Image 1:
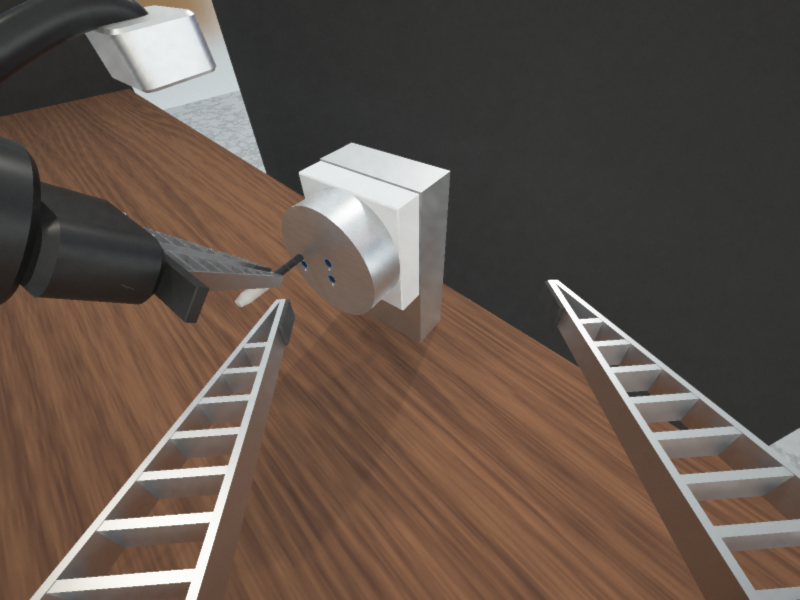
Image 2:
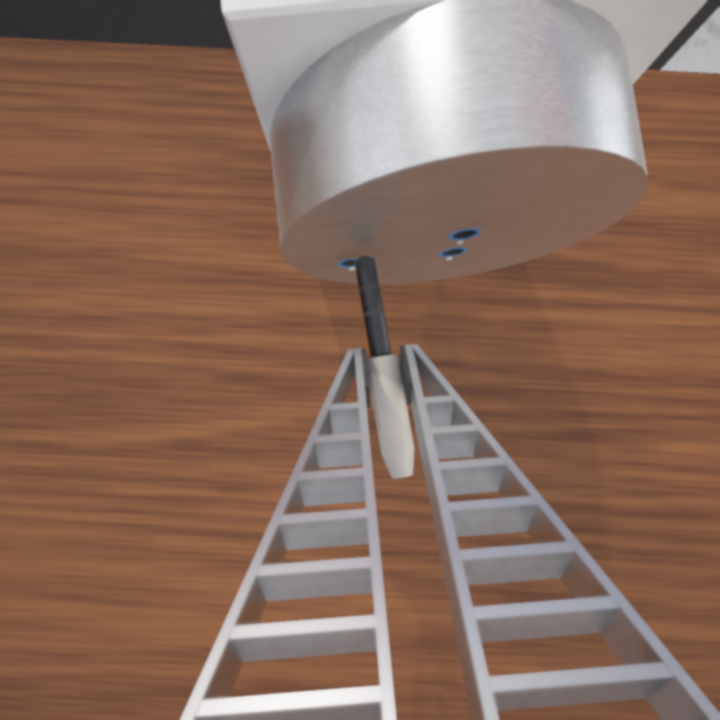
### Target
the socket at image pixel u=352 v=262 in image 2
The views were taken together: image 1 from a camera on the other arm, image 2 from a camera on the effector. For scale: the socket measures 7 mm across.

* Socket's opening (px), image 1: [304, 264]
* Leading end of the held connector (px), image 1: [301, 256]
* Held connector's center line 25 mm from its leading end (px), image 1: [278, 273]
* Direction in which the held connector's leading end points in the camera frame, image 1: [0.55, -0.61, 0.57]
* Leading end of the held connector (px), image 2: [364, 258]
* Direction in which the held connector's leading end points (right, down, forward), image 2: [-0.17, -0.98, 0.08]
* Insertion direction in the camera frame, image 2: [-0.11, -0.99, 0.08]
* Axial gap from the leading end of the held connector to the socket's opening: 2 mm
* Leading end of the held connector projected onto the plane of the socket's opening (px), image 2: [363, 250]
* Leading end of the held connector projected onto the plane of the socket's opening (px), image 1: [303, 254]
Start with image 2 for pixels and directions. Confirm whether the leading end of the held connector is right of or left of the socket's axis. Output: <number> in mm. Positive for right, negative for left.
4
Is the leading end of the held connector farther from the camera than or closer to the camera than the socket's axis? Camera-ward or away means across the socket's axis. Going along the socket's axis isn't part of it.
Closer
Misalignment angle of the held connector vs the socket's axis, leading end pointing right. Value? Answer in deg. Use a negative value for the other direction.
-3
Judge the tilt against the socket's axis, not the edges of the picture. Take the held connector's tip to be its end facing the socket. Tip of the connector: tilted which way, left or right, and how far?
3° to the left
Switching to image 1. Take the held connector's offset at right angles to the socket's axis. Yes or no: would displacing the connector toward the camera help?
No
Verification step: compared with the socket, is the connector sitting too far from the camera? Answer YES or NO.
NO
